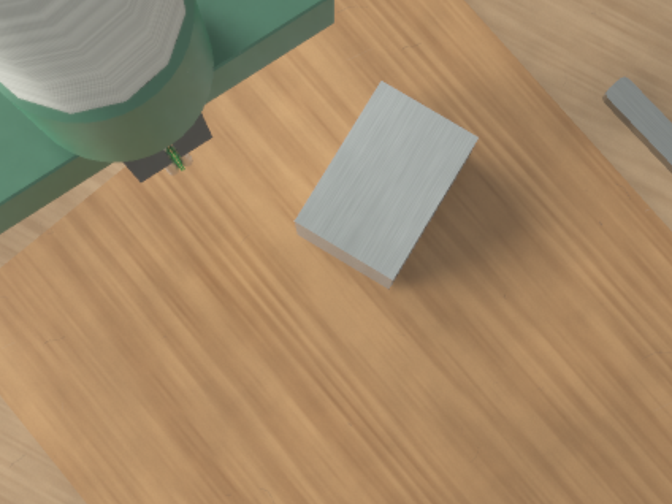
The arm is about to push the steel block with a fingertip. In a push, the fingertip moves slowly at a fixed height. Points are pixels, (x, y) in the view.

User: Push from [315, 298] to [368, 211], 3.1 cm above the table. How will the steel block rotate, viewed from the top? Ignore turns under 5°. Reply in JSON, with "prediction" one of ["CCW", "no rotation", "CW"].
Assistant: {"prediction": "no rotation"}
